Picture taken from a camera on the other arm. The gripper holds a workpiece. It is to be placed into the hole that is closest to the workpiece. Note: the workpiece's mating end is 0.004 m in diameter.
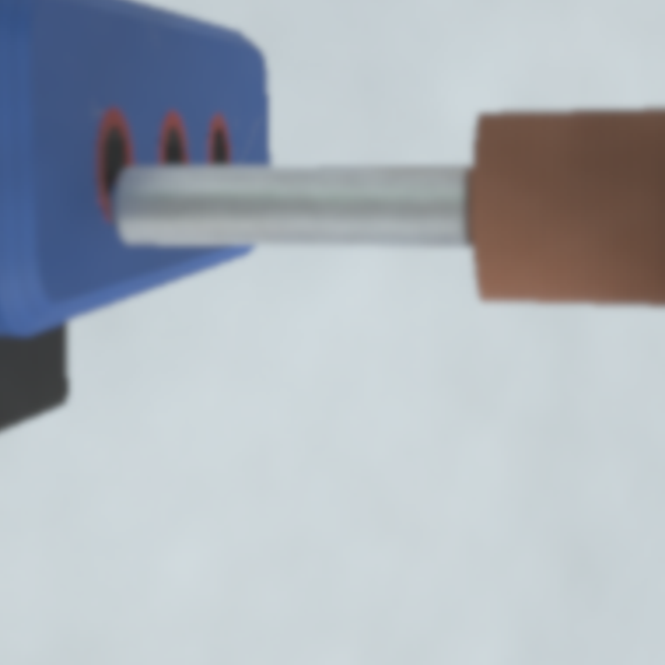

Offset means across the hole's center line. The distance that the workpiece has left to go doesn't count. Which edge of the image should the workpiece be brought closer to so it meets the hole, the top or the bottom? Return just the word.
top

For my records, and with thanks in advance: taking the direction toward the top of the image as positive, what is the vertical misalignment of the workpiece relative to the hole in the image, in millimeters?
-2.1 mm

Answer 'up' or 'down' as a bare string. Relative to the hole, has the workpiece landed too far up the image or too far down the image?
down

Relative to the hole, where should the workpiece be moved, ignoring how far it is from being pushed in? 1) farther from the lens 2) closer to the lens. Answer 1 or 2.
1

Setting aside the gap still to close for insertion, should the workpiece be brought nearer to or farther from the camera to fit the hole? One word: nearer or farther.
farther
